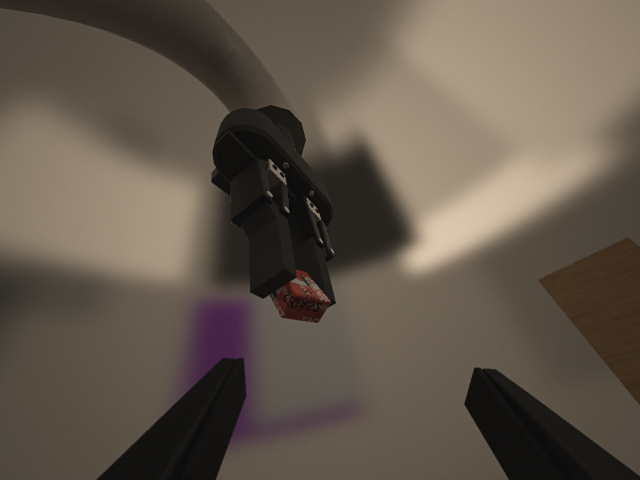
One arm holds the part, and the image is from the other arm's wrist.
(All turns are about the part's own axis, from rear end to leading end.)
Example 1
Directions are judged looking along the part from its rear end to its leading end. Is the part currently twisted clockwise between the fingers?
yes
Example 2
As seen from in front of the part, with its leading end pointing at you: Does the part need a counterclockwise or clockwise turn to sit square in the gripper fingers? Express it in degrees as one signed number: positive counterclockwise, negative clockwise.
-15
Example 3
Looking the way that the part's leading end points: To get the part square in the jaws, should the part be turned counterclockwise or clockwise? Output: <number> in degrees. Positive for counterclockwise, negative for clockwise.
15
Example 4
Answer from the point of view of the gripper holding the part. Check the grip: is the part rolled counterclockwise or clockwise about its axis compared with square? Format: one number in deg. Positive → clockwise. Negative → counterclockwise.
15
